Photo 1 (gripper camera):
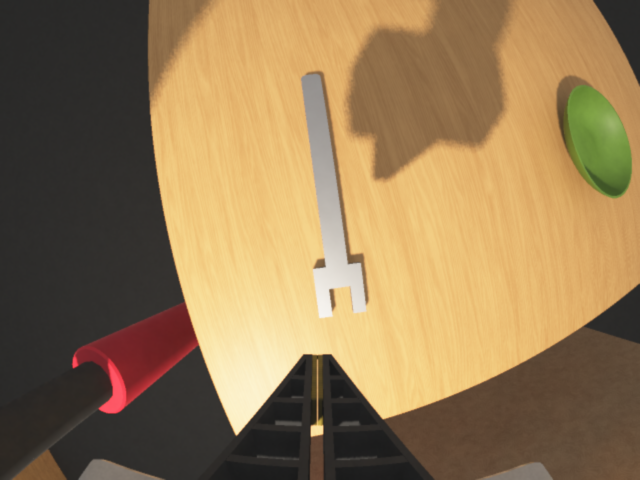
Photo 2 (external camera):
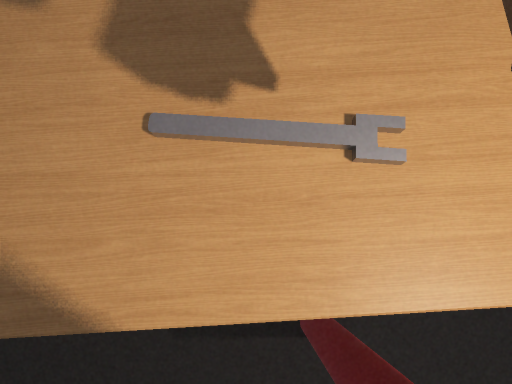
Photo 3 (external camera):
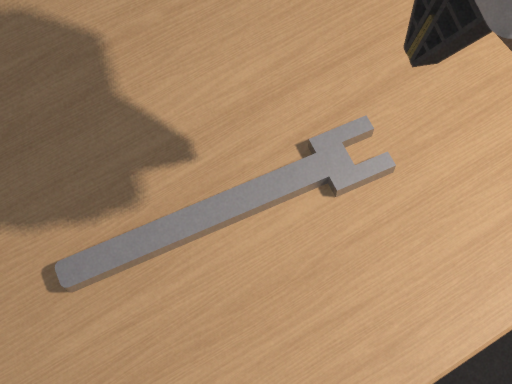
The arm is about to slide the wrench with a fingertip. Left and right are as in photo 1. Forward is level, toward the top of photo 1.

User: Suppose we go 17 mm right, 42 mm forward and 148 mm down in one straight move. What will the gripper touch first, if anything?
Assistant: The wrench
